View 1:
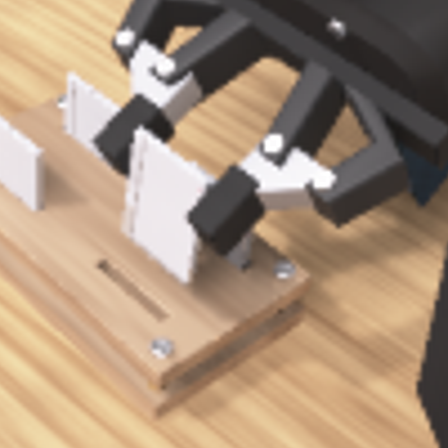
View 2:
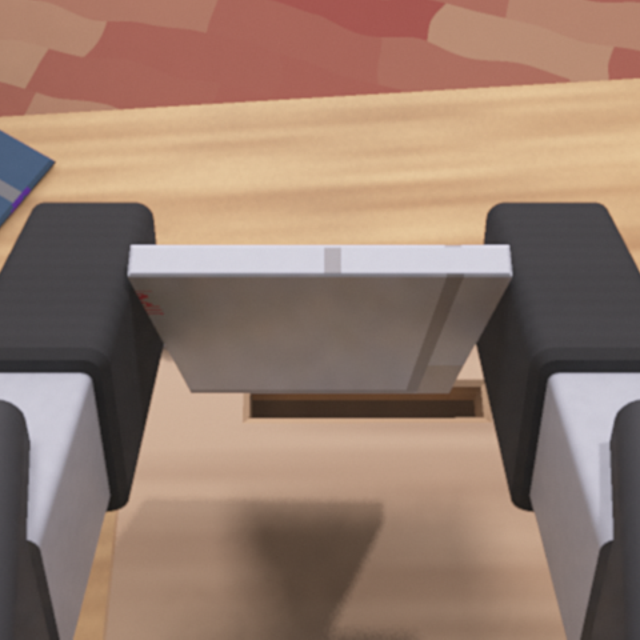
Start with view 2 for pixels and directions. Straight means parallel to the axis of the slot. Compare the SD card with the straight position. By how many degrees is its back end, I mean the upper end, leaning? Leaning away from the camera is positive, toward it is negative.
-3°
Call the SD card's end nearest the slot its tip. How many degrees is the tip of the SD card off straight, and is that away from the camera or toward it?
3°, away from the camera
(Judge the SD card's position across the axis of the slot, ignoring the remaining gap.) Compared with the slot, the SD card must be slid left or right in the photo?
Right
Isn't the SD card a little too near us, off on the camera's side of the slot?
Yes
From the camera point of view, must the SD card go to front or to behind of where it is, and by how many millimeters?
To behind, 3 mm
